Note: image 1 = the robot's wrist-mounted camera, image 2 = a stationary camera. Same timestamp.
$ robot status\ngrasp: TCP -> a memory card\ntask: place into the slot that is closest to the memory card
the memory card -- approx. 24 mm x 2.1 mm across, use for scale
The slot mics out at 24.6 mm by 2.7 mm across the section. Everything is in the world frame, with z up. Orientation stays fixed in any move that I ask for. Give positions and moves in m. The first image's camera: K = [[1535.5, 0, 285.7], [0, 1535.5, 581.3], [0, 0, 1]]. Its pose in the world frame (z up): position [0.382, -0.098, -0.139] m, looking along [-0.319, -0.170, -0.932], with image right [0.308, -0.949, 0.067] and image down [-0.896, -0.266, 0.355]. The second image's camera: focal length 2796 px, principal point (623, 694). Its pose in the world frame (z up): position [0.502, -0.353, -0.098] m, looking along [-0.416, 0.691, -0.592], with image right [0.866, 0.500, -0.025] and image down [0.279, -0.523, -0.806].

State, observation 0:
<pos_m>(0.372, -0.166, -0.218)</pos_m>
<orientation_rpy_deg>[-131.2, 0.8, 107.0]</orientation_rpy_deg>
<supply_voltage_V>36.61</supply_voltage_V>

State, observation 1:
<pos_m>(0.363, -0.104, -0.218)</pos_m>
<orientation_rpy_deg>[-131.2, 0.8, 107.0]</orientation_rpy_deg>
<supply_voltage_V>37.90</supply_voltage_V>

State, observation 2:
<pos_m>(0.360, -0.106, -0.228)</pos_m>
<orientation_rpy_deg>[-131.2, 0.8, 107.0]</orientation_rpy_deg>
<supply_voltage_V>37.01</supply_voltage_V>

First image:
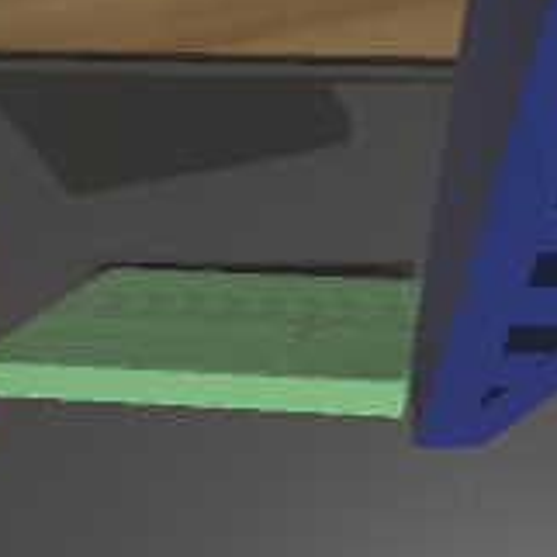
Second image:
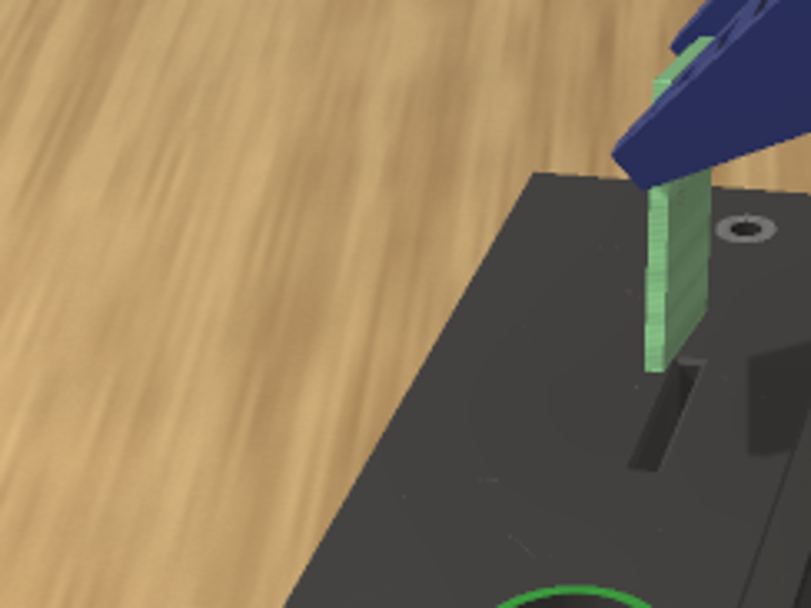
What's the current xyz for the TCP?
(0.360, -0.106, -0.228)
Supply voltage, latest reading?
37.01 V
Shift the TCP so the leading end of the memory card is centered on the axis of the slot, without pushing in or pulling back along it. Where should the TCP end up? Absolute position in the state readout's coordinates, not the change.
(0.358, -0.106, -0.228)
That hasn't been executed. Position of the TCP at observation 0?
(0.372, -0.166, -0.218)
